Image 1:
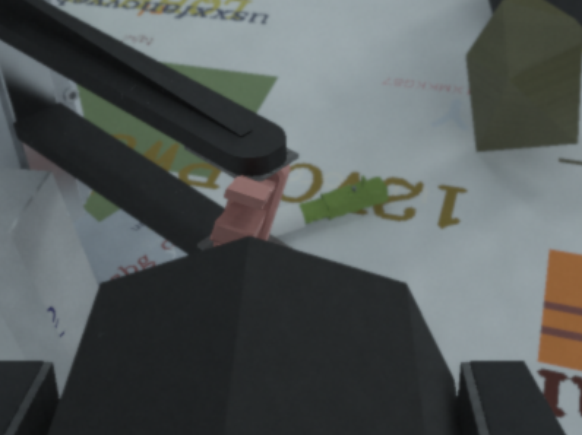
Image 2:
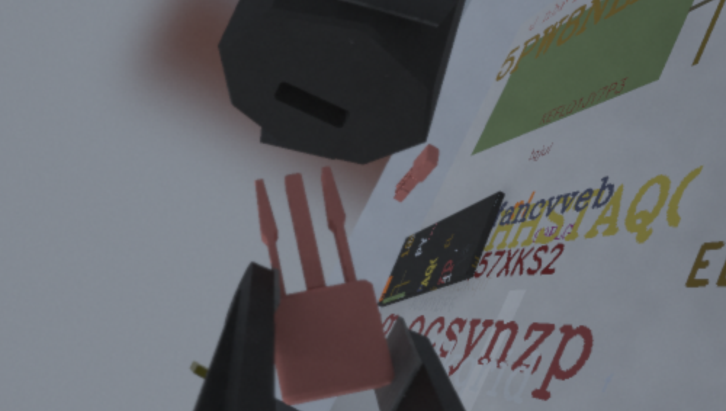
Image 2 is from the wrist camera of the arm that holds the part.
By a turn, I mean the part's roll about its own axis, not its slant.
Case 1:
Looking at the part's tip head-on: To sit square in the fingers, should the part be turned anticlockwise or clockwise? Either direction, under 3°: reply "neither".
anticlockwise
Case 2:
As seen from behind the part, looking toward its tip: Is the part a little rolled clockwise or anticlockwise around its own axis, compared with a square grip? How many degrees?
18° anticlockwise
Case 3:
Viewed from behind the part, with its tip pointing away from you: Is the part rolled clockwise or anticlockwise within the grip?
anticlockwise
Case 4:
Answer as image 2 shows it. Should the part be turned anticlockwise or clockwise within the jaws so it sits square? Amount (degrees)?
18° clockwise
